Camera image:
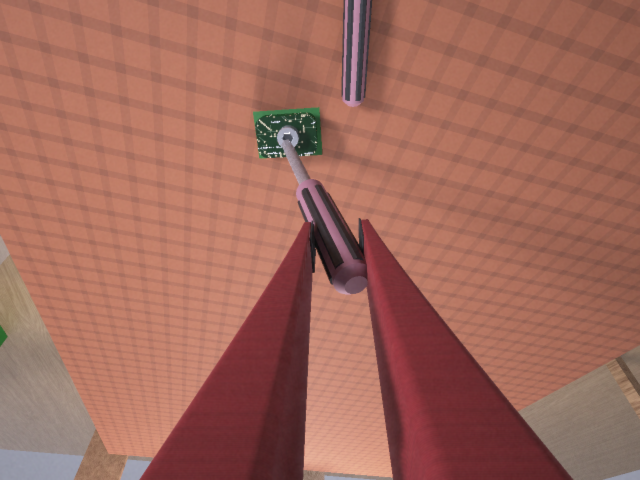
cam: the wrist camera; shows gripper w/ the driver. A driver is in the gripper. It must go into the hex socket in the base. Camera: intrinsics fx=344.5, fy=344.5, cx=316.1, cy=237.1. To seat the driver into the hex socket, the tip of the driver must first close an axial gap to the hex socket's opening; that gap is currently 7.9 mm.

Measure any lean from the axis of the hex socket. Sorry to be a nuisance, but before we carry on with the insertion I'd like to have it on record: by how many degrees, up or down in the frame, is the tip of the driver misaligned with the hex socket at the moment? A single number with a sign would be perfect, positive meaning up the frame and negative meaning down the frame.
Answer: +9°
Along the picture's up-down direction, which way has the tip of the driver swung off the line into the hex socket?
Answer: Upward
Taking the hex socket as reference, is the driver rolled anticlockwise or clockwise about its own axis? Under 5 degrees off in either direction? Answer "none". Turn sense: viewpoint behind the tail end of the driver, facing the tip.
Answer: none
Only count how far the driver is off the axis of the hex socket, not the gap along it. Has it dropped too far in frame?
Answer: Yes
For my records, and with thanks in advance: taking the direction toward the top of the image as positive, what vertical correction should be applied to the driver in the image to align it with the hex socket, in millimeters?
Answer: +2 mm
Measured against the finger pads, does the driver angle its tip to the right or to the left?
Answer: left
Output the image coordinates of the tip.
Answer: (286, 143)
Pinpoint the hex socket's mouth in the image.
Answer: (287, 138)
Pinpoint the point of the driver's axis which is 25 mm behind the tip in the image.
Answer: (294, 159)
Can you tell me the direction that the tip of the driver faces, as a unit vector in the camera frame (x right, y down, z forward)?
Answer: [-0.24, -0.57, 0.79]
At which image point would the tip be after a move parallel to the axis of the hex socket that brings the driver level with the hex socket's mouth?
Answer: (287, 141)
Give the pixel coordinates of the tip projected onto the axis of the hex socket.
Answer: (286, 140)
